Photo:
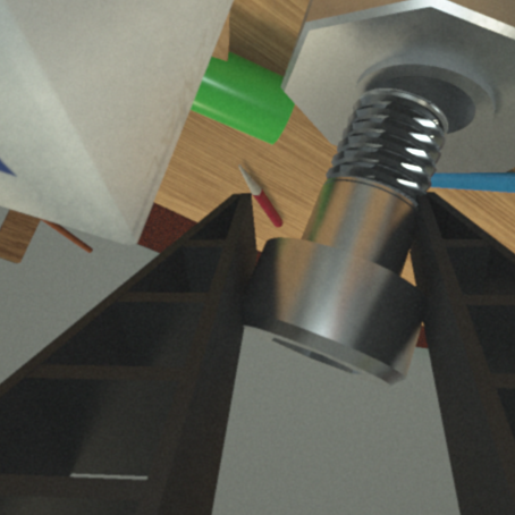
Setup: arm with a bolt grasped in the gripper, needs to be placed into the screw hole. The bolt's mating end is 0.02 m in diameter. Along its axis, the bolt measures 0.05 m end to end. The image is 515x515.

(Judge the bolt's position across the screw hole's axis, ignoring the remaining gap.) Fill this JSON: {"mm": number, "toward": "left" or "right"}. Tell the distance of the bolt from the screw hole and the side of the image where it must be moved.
{"mm": 4, "toward": "right"}
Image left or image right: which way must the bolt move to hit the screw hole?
Image right
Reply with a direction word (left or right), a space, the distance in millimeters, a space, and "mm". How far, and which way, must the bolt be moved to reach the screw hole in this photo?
right 4 mm
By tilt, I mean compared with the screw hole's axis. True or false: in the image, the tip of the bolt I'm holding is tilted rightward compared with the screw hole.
True
